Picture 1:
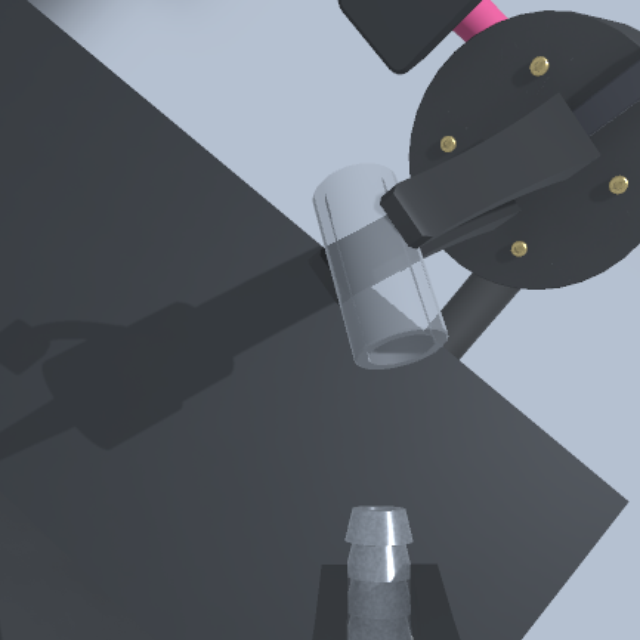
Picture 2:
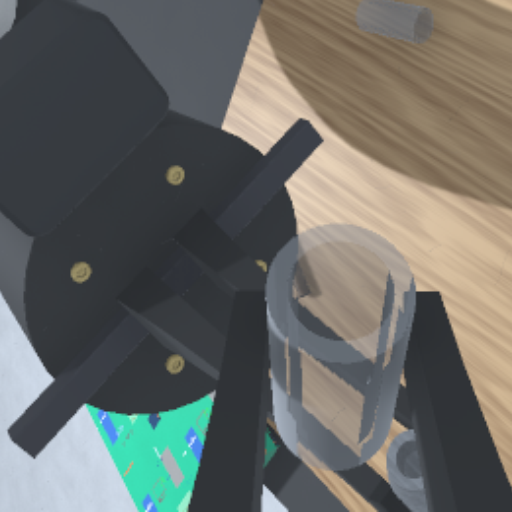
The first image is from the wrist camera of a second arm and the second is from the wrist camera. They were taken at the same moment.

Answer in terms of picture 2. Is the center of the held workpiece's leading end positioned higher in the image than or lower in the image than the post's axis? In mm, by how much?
0 mm
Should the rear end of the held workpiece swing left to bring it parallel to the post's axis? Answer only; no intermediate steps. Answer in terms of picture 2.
Yes
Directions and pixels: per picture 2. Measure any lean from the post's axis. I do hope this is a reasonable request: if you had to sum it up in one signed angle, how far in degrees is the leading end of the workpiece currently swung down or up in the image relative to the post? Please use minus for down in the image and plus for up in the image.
-1.5°
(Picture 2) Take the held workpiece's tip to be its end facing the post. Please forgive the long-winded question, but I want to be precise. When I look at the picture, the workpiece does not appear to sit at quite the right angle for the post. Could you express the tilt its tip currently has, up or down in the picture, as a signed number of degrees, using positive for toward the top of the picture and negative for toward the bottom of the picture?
-1.5°
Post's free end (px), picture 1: (379, 508)
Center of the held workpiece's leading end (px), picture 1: (401, 350)
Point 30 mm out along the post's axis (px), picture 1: (379, 324)
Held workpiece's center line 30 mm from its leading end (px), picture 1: (356, 199)
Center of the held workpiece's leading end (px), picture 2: (332, 407)
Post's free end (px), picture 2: (413, 459)
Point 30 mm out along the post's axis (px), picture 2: (357, 388)
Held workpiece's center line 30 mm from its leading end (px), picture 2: (340, 295)
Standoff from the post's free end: 25 mm
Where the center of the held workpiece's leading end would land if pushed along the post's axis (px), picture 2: (382, 463)
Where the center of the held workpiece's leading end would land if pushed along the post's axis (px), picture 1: (402, 510)
